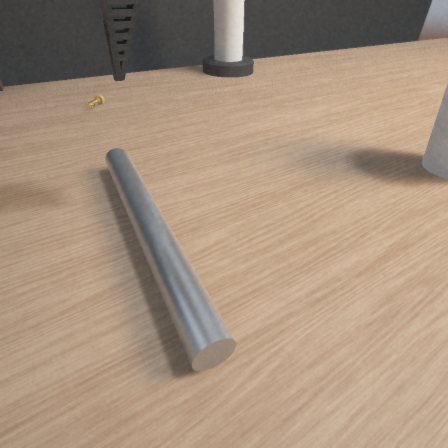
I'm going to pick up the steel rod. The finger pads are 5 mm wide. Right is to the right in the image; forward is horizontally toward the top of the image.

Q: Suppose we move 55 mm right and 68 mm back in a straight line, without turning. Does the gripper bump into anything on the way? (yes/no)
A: no
